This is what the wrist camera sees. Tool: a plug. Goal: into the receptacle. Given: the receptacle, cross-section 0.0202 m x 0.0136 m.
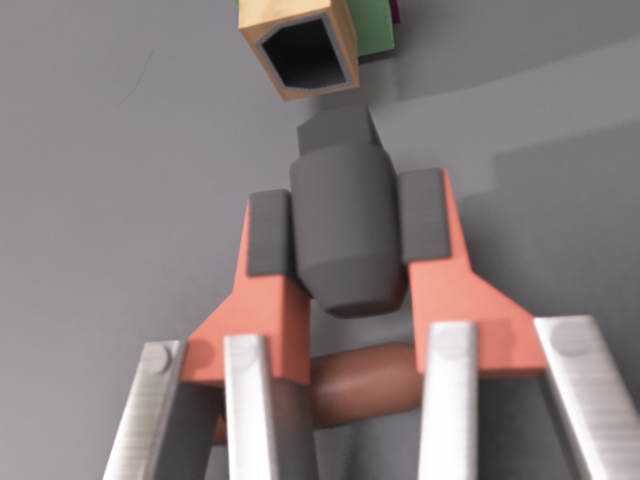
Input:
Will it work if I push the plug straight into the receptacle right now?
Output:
Not yet. Tilt the plug's tail end 4° to the left and 2° toward the viewer, pivoting on its leading end. Shift the plug 6.9 mm to the left and 2.0 mm away from the viewer. Then guide it straight in.
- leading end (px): (341, 135)
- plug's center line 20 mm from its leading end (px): (353, 234)
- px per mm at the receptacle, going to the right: 4.8
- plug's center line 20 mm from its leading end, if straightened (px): (346, 233)
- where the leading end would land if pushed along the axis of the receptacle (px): (337, 52)
